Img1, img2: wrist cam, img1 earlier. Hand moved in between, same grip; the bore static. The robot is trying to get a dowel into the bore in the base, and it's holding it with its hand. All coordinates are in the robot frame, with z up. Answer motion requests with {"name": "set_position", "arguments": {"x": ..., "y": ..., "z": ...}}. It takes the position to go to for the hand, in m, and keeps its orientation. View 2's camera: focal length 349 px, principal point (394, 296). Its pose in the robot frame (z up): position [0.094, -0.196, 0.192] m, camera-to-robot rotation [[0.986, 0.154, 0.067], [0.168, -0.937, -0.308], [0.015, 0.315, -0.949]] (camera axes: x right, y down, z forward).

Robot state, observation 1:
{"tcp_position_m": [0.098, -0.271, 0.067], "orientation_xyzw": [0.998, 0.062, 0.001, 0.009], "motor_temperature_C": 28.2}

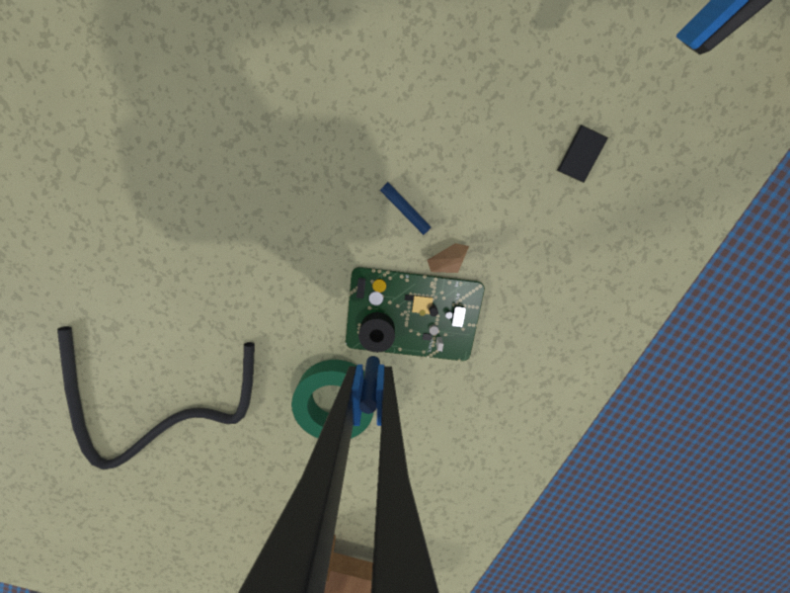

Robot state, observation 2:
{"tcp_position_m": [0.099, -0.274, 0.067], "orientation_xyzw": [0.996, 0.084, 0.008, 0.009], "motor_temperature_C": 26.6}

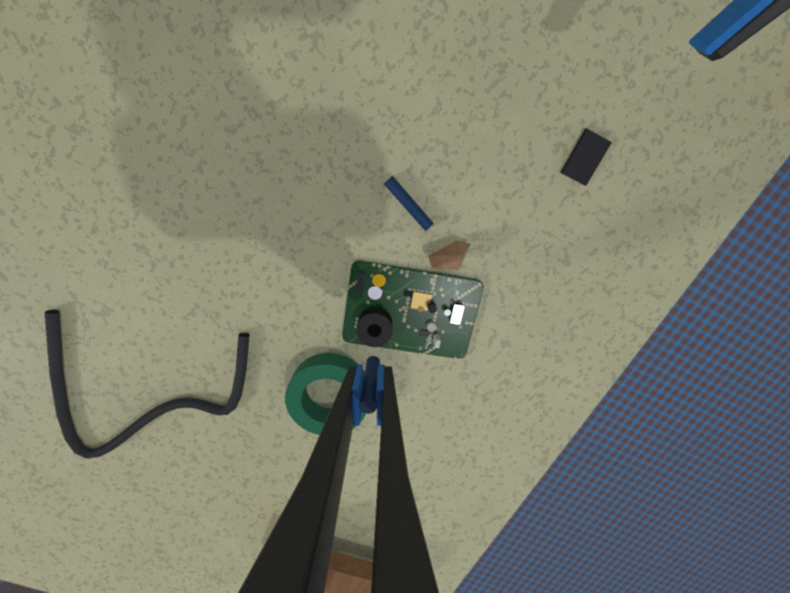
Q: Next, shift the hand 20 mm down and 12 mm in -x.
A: {"name": "set_position", "arguments": {"x": 0.087, "y": -0.274, "z": 0.047}}
